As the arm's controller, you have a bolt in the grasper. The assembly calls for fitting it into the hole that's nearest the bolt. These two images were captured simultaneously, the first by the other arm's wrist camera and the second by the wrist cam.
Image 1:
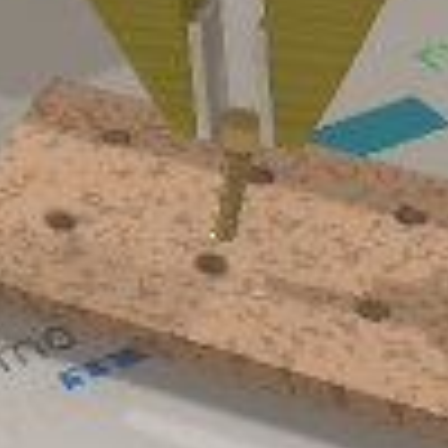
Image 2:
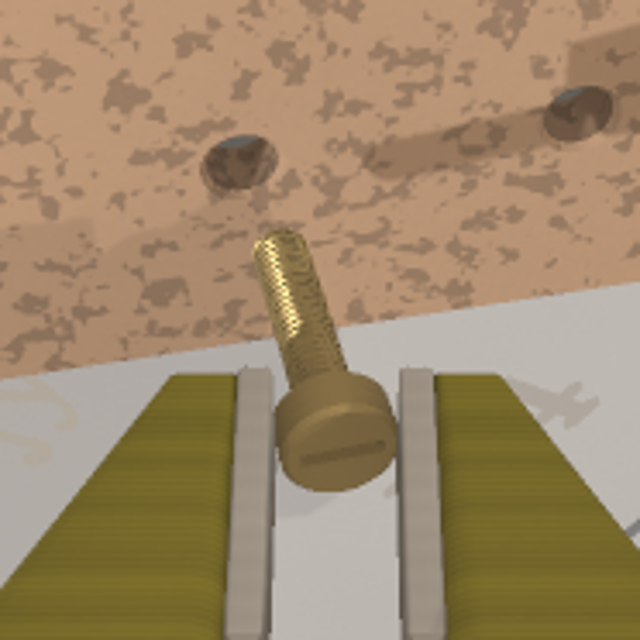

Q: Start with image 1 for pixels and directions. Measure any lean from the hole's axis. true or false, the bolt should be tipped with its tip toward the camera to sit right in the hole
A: false
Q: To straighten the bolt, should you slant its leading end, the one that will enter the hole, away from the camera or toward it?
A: away
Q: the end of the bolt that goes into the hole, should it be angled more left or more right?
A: right
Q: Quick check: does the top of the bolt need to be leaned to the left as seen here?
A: Yes.
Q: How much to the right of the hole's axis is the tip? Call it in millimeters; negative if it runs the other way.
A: 1.0
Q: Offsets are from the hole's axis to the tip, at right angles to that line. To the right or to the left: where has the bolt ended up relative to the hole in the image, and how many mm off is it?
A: To the right, 1.0 mm
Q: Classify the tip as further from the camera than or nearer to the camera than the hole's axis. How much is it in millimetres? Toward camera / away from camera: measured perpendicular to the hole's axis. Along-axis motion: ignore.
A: nearer, 2.0 mm
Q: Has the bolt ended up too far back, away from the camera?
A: No
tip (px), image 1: (223, 234)
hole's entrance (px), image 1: (213, 262)
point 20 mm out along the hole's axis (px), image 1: (225, 157)
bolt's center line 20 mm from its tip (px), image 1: (244, 121)
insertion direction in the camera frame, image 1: [-0.01, 0.86, 0.51]
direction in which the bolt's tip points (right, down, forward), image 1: [-0.09, 0.90, 0.44]
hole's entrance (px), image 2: (243, 167)
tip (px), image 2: (279, 250)
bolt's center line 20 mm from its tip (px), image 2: (341, 450)
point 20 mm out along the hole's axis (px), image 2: (287, 375)
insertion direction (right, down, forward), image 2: [-0.18, -0.74, 0.65]
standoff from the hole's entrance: 7.0 mm
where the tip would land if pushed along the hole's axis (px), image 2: (264, 182)
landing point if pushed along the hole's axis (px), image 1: (219, 271)
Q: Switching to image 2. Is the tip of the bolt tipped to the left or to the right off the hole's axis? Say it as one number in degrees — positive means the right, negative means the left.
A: -3
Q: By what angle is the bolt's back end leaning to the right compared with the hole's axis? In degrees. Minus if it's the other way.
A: 3
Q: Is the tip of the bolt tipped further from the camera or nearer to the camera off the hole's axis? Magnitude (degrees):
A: further, 6°
